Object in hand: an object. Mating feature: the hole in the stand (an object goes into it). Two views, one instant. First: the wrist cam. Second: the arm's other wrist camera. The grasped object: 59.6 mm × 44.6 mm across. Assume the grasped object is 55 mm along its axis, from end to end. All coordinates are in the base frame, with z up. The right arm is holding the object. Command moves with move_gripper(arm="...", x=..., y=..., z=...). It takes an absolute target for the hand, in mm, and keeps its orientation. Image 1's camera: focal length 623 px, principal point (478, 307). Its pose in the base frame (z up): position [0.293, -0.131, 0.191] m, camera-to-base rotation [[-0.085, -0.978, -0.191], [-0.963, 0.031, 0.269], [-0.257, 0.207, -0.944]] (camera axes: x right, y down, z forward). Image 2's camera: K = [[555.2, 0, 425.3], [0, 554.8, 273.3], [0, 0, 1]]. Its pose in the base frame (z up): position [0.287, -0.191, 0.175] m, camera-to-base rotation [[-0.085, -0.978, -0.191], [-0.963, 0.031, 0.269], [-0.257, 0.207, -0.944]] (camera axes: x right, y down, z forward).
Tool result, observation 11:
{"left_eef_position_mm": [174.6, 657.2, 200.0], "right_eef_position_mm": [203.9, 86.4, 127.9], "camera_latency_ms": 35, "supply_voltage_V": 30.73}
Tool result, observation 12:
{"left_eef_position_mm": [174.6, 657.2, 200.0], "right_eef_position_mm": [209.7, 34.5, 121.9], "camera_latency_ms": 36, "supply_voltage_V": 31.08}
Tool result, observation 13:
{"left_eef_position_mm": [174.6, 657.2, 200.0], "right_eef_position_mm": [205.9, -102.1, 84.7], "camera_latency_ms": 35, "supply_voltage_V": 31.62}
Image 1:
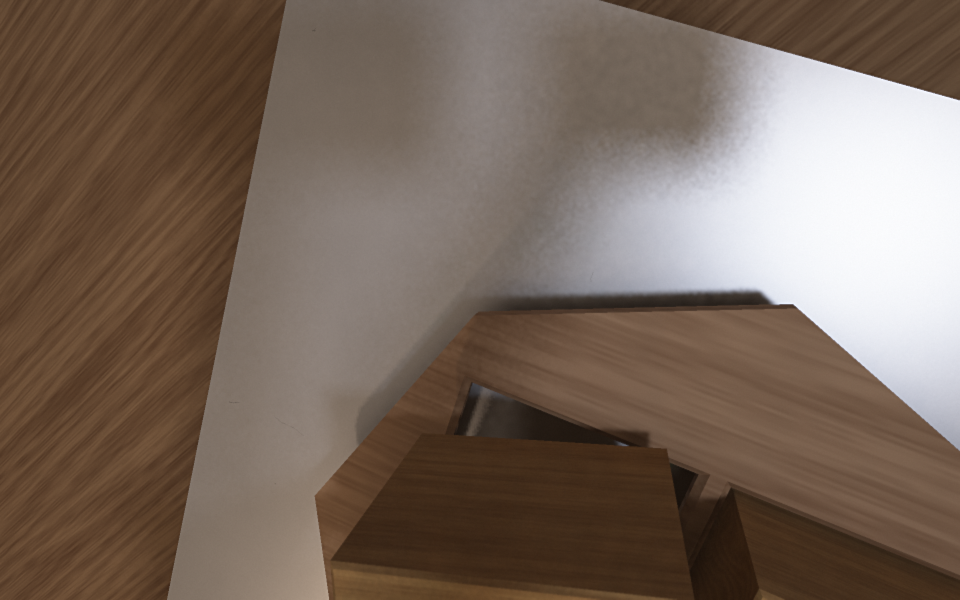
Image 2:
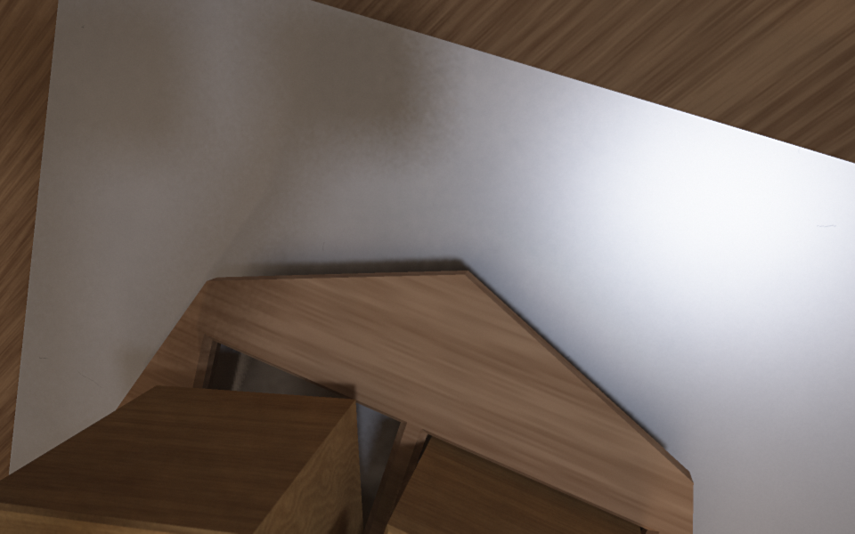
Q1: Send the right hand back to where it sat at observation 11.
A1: move_gripper(arm="right", x=203.9, y=86.4, z=127.9)
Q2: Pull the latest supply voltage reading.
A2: 31.62 V
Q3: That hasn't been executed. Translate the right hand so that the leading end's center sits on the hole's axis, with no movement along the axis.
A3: move_gripper(arm="right", x=204.8, y=-103.0, z=84.7)
